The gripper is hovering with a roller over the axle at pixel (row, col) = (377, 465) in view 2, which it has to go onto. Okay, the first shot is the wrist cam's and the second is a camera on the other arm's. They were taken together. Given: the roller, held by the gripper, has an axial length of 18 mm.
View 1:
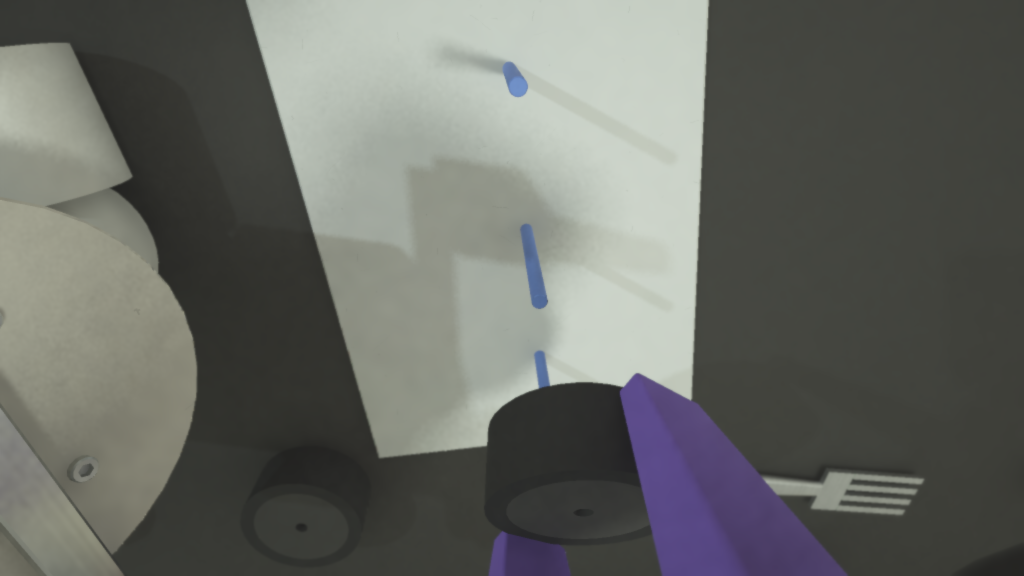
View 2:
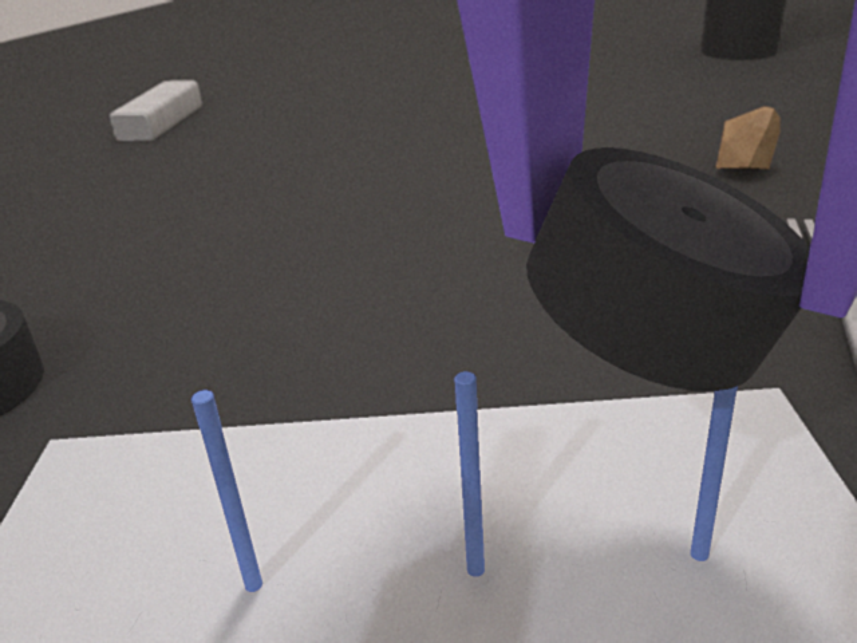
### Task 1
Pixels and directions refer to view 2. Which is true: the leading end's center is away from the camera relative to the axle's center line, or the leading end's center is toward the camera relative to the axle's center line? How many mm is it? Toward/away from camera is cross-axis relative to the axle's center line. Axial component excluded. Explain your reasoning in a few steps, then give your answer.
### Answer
View 2: leading end at (639, 309), axle at (465, 377)
View 1: leading end at (577, 429), axle at (539, 302)
Let g be the gap along the axis, d the offset away from view 2's camera, and s the offset to the right in view 2
s ≈ 27.5 mm
In view 2 it looks 9.5 mm out along the axis: 0.81 g + 0.58 d - 0.08 s = 9.5
In view 1 it looks 3.0 mm across the axis (right is positive): 0.97 d - 0.24 s = 3.0
Solving: g = 7.4 mm, d = 9.9 mm
Answer: Away, 9.9 mm

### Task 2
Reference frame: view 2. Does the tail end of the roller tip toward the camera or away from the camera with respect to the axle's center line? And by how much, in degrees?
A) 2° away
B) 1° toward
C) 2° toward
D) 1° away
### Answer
C

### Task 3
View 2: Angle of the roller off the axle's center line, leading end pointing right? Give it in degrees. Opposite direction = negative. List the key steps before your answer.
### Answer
Leading end at (639, 309)
10 mm back along its center line: (668, 258)
If it were straight, that would be at (644, 253)
The difference has a component of 24.6 px right
At about 6.7 px/mm, that's 24.6 / 6.7 = 3.7 mm
Its tail end leans asin(3.7 / 10) = 22° that way, so its leading end points left
Answer: -22
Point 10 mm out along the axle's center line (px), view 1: (544, 325)
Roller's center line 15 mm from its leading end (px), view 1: (582, 497)
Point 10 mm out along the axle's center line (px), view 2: (462, 324)
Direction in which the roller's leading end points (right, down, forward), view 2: [-0.29, 0.77, 0.57]
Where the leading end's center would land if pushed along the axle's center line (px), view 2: (636, 346)
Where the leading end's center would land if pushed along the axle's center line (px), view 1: (572, 408)
